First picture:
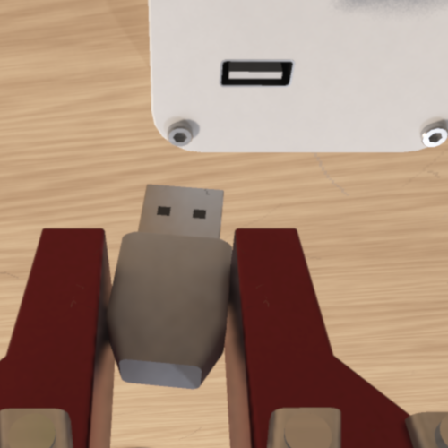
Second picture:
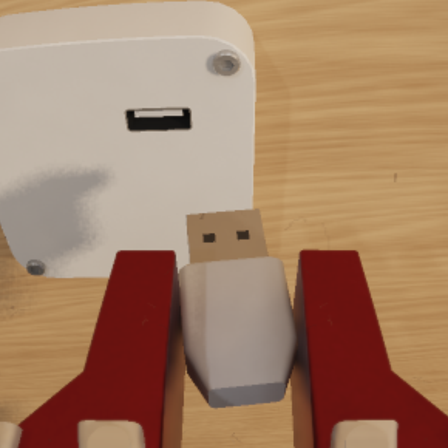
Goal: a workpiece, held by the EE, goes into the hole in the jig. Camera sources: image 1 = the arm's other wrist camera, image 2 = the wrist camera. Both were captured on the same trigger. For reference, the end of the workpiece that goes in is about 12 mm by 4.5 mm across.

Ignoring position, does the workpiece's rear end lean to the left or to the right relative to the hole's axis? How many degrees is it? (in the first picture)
Left, 6°

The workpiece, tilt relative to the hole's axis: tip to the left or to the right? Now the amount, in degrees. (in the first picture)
Right, 6°

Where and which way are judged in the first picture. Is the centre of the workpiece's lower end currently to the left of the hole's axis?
Yes

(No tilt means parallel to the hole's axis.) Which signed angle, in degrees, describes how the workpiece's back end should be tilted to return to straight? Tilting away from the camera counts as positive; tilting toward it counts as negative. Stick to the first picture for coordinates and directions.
+2°

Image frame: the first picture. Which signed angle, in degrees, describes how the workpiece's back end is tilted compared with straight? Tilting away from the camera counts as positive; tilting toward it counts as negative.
-2°
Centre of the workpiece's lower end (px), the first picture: (185, 196)
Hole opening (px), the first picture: (256, 73)
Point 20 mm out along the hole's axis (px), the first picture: (265, 148)
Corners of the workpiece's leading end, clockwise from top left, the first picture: (146, 182), (224, 188), (222, 209), (147, 203)
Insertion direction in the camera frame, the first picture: [-0.01, -0.82, 0.57]
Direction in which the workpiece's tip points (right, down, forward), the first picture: [0.11, -0.80, 0.58]
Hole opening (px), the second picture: (158, 119)
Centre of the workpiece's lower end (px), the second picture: (222, 219)
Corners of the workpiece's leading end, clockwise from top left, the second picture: (185, 213), (259, 207), (258, 226), (187, 232)
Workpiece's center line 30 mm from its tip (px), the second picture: (244, 381)
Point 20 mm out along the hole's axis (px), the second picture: (148, 186)
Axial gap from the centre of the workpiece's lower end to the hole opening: 30 mm
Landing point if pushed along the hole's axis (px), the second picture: (225, 114)
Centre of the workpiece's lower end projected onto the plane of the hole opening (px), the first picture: (182, 78)

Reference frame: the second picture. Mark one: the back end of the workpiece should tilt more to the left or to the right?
left

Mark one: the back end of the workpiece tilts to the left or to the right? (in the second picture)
right
